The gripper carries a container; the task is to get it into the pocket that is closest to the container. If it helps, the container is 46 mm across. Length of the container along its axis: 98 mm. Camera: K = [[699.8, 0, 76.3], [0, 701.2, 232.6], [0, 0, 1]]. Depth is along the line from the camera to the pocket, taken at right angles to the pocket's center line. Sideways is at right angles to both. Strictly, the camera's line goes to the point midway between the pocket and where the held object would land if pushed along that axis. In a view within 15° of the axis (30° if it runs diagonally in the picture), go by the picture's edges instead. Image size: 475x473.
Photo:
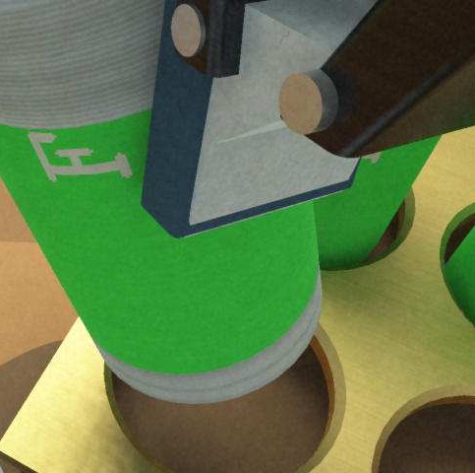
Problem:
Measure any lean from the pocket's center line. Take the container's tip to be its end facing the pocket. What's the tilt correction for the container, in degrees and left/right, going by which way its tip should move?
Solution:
19° left

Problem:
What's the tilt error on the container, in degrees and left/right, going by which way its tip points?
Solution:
19° right

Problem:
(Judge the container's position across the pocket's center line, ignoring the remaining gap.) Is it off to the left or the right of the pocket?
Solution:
left

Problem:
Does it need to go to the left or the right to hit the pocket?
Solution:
right
